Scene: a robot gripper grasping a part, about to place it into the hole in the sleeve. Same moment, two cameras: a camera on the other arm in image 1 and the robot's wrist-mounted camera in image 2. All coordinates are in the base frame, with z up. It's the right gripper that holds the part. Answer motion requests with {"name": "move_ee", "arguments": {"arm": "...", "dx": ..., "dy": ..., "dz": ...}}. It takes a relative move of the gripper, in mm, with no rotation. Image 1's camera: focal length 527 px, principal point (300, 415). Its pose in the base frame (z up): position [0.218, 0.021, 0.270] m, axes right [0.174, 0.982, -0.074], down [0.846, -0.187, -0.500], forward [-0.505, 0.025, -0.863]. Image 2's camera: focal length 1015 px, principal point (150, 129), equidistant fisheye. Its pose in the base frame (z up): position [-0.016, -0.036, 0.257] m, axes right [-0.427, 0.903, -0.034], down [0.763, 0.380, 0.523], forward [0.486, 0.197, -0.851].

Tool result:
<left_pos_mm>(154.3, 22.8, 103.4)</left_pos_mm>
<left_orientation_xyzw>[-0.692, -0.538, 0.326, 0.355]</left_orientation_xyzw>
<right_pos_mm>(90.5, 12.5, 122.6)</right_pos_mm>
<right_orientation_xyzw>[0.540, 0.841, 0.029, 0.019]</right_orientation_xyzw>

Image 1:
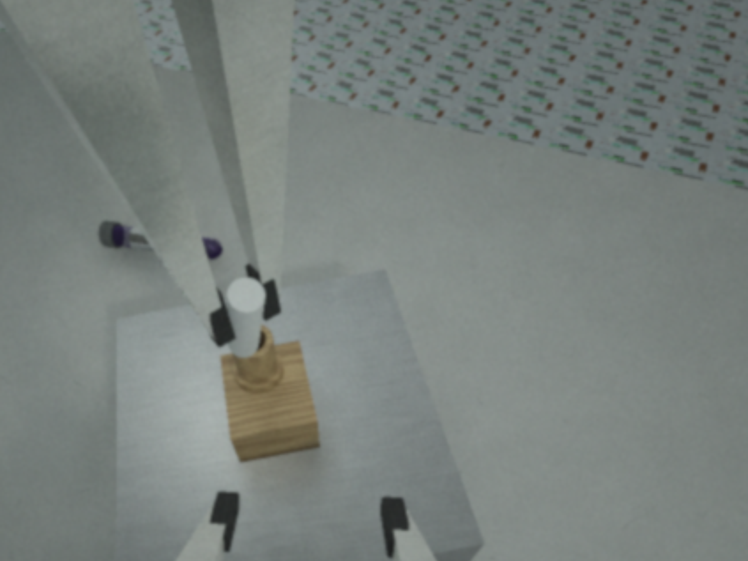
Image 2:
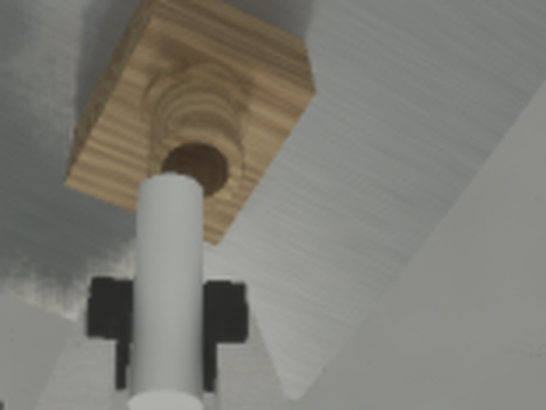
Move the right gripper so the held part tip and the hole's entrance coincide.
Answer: {"name": "move_ee", "arguments": {"arm": "right", "dx": -4.1, "dy": 3.1, "dz": -3.9}}
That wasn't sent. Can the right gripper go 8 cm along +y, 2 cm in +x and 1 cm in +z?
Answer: {"name": "move_ee", "arguments": {"arm": "right", "dx": 20.0, "dy": 80.0, "dz": 10.0}}
